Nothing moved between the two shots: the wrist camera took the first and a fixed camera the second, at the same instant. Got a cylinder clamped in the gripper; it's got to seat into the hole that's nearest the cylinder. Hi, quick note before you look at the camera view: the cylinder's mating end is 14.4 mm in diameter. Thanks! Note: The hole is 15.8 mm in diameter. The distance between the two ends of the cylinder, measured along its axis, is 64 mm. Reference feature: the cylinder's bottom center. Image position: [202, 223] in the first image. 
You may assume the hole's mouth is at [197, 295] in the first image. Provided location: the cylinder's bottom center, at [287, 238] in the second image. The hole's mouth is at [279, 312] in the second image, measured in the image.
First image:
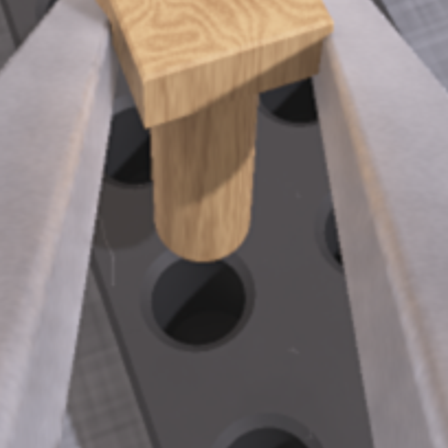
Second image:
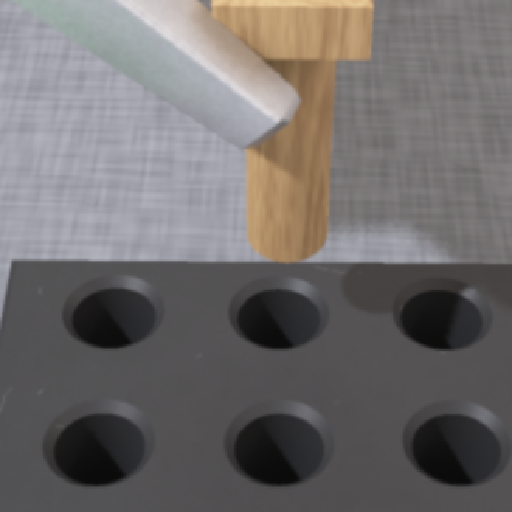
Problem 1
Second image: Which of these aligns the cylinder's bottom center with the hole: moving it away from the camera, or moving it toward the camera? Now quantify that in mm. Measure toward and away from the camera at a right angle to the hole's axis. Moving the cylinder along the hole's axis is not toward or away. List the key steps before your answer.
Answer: The second image: bottom at [287, 238], hole at [279, 312]
The first image: bottom at [202, 223], hole at [197, 295]
Let g be the gap along the axis, d the offset away from the second image's camera, and s the offset to the right in the second image
s ≈ 1.1 mm
In the second image it looks 13.0 mm out along the axis: 0.69 g + 0.72 d = 13.0
In the first image it looks 3.3 mm across the axis (right is positive): -0.99 d - 0.1 s = 3.3
Solving: g = 22.4 mm, d = -3.4 mm
Final answer: away, 3.4 mm

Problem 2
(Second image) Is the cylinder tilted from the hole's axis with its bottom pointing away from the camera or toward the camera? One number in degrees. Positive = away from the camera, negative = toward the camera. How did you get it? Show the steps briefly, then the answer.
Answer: If it were straight, the cylinder would be seen about 46° from end-on
It's seen about 41° from end-on
Its tail end leans 46 - 41 = 5° toward the camera, so its bottom points away from the camera
Final answer: 5

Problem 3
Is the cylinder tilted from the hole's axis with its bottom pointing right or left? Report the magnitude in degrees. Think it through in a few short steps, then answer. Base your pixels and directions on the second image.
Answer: Bottom at [287, 238]
50 mm back along its center line: [290, 26]
If it were straight, that would be at [293, 7]
The difference has a component of 2.2 px left
At about 6.45 px/mm, that's 2.2 / 6.45 = 0.3 mm
Its tail end leans asin(0.3 / 50) = 0° that way
Final answer: 0 degrees

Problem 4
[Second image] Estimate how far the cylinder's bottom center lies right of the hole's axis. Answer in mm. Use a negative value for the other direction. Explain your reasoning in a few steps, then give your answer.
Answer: Bottom at [287, 238], hole at [279, 312]
Gap along the axis ≈ 22.6 mm
Pushed straight in, it lands at [284, 325]
Its miss has a component of 5.9 px right
Scale that way ≈ 5.3 px/mm
Offset = 5.9 / 5.3 = 1.1 mm
Final answer: 1.1
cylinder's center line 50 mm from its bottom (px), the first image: [204, 41]
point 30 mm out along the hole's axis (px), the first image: [178, 216]
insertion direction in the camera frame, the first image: [0.09, 0.59, 0.81]
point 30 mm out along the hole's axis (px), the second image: [281, 194]
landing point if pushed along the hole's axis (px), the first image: [214, 282]

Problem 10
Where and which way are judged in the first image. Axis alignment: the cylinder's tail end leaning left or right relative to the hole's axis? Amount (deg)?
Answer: right, 6 degrees

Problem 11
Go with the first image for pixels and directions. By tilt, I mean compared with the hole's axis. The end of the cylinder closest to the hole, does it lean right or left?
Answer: It leans left.
